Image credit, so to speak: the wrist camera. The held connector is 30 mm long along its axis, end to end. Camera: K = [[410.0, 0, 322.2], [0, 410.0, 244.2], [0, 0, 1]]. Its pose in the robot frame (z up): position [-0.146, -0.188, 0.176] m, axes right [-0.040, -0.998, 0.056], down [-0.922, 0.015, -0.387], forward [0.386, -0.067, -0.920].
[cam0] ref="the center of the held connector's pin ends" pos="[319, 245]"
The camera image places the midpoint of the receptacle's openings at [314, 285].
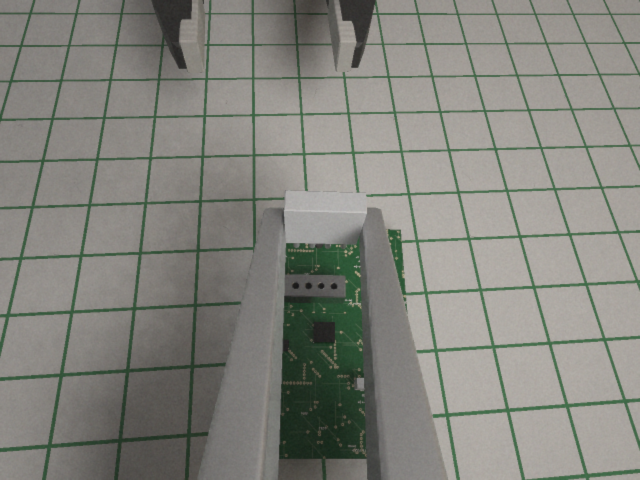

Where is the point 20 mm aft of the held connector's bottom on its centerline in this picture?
[323, 218]
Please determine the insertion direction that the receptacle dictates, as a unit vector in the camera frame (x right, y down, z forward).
[-0.06, 0.39, 0.92]
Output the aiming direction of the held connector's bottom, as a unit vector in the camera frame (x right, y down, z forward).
[-0.06, 0.38, 0.92]
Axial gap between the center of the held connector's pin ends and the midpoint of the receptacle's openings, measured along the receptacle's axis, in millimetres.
34 mm
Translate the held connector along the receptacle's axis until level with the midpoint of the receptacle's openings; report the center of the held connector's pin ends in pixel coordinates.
[315, 278]
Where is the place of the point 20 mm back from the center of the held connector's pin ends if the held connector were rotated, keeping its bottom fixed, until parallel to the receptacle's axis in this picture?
[323, 218]
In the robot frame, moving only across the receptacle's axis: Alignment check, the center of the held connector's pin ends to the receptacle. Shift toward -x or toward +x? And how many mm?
-x, 3 mm
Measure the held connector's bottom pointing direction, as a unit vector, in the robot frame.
[0.00, 0.00, -1.00]
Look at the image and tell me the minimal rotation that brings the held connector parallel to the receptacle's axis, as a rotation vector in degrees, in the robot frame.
[0, 0, 0]
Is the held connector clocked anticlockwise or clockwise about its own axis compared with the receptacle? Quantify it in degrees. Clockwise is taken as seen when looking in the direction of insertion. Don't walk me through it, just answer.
0°
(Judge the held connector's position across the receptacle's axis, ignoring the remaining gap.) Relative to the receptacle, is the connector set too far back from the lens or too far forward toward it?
Too far back from the lens, 3 mm.
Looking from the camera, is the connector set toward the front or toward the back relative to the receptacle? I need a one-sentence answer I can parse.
It is set toward the back.
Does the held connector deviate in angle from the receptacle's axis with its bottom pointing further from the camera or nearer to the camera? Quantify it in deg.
0°
